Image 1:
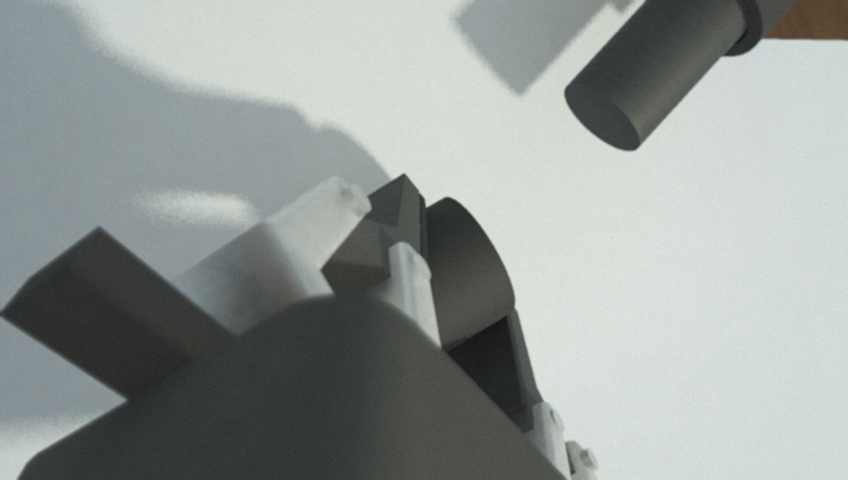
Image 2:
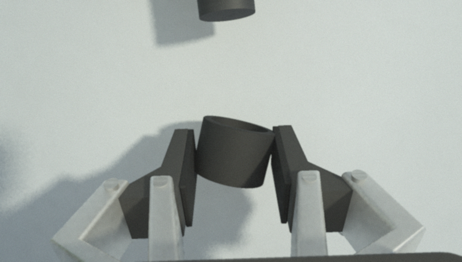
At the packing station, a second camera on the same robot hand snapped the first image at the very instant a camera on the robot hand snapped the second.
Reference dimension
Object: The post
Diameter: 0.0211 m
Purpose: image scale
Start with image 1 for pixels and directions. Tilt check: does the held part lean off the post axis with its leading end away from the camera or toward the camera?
away

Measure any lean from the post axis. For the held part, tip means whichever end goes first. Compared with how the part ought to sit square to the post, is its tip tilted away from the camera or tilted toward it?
Away from the camera

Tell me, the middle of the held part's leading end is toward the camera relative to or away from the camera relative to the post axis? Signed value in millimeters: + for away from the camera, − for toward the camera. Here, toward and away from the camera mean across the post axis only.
0
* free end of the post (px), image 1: (600, 118)
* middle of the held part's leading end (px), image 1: (477, 254)
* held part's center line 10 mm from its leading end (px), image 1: (438, 276)
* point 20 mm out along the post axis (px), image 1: (540, 184)
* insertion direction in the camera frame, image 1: [0.68, -0.73, 0.04]
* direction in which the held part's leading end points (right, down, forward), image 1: [0.85, -0.49, 0.19]
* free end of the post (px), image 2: (227, 15)
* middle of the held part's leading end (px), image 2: (239, 124)
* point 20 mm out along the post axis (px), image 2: (233, 70)
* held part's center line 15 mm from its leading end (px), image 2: (231, 160)
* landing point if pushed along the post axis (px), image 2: (227, 15)
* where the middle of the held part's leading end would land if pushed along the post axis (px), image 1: (601, 118)

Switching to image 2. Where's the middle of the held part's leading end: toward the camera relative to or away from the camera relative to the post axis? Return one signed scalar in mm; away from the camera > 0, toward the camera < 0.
0

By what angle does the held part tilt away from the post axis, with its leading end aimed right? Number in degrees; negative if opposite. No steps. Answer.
19

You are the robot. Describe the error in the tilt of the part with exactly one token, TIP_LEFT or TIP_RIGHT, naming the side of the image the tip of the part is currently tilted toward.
TIP_RIGHT
